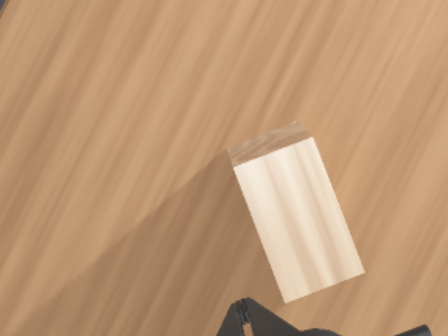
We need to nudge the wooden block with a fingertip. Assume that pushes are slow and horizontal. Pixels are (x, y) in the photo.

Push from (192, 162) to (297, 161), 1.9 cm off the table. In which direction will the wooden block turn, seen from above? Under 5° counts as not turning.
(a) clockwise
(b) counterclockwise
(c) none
a
